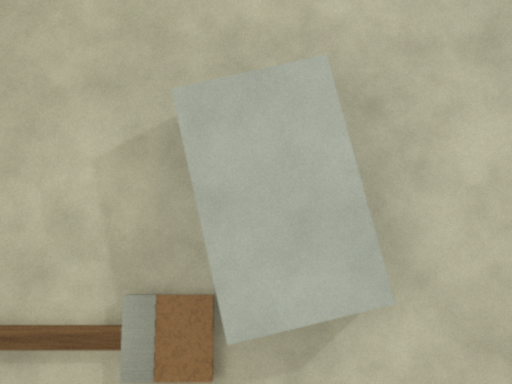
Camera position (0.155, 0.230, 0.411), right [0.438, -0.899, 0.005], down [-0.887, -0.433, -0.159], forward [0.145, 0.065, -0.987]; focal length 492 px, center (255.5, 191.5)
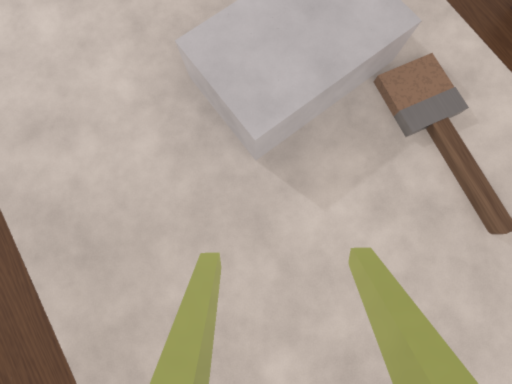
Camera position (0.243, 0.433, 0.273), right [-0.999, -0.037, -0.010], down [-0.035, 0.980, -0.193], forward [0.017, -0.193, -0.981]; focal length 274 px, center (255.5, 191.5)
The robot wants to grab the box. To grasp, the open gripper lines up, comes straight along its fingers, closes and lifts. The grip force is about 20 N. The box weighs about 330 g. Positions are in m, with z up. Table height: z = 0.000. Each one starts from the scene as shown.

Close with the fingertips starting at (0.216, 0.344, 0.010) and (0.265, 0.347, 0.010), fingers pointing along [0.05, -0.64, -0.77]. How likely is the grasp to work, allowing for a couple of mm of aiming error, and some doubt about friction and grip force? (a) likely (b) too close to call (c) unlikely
c

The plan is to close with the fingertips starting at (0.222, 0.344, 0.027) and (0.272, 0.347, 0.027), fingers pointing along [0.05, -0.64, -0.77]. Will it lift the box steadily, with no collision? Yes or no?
No

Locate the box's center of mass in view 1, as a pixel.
(277, 198)
